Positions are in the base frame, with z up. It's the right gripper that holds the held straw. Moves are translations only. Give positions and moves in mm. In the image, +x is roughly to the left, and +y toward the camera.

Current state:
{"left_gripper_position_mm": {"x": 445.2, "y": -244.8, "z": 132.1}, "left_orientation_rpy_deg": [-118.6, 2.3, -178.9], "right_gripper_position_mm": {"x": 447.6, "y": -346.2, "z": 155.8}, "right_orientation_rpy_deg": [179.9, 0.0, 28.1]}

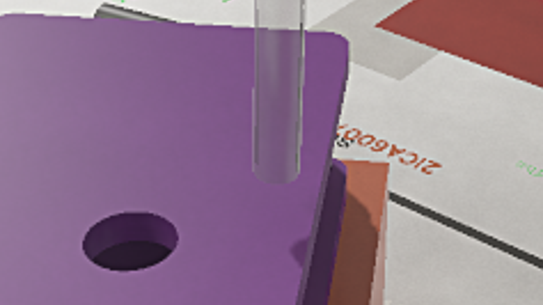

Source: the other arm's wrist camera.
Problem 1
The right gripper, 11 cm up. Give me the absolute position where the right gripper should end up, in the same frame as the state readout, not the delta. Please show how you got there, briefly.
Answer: Now at {"x": 447.6, "y": -346.2, "z": 155.8}
Move by {"x": 0.0, "y": 0.0, "z": 110.0}
x: 447.6 + 0.0 = 447.6
y: -346.2 + 0.0 = -346.2
z: 155.8 + 110.0 = 265.8
=> {"x": 447.6, "y": -346.2, "z": 265.8}
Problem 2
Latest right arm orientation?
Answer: [179.9, 0.0, 28.1]
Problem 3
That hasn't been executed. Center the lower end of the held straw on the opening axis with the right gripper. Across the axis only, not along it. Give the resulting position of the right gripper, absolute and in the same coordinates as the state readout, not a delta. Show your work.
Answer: Now at {"x": 447.6, "y": -346.2, "z": 155.8}
Move by {"x": 22.3, "y": 9.3, "z": 0.0}
x: 447.6 + 22.3 = 469.9
y: -346.2 + 9.3 = -336.9
z: 155.8 + 0.0 = 155.8
=> {"x": 469.9, "y": -336.9, "z": 155.8}
